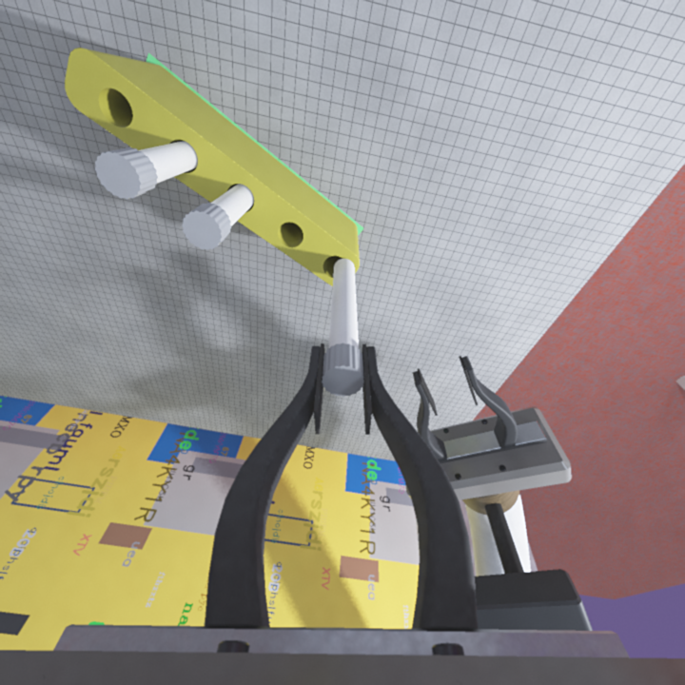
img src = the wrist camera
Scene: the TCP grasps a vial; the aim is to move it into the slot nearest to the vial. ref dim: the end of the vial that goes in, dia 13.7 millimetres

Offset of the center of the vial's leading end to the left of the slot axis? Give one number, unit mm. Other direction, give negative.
-6

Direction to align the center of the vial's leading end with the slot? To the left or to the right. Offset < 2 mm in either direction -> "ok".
left

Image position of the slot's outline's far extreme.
(334, 278)

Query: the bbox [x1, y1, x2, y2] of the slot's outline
[323, 255, 347, 278]

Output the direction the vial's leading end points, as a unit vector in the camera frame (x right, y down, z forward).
[0.01, -0.61, 0.80]

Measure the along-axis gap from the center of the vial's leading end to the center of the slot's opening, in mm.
0 mm

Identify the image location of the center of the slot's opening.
(335, 267)

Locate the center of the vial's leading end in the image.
(344, 267)

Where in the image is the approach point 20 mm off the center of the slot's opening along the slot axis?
(333, 280)

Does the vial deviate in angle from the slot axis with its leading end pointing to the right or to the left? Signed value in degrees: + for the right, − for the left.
-1

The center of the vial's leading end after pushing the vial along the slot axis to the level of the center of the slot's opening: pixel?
(344, 267)
